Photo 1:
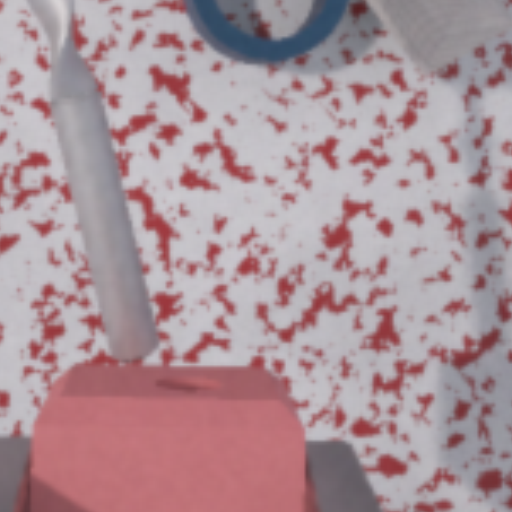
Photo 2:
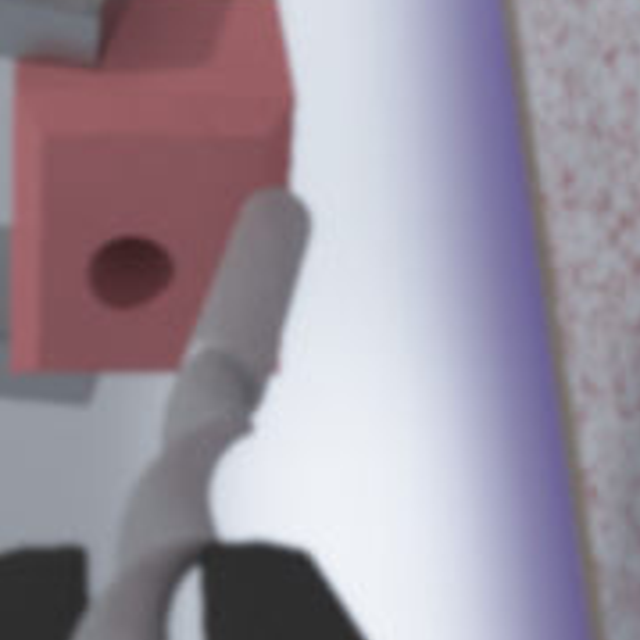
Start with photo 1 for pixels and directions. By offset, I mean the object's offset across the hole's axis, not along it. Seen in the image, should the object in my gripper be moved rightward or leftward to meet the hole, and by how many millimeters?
Rightward, 5.1 mm
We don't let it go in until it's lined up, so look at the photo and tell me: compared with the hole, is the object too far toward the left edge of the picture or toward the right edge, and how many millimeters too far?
Toward the left edge, 5.1 mm
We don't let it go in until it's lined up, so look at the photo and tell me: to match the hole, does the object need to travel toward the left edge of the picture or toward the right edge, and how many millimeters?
Toward the right edge, 5.1 mm
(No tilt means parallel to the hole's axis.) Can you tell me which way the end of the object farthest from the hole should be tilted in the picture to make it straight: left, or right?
Right
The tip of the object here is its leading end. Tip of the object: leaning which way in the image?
Right
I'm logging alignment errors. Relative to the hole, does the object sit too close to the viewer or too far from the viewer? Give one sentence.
It sits too far from the viewer.
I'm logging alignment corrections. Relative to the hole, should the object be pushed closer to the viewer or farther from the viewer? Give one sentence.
It should be pushed closer to the viewer.
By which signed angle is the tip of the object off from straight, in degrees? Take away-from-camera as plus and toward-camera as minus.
+13°
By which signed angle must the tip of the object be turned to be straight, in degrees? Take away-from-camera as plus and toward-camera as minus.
-13°
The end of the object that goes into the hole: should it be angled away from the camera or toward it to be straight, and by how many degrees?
Toward the camera, 13°
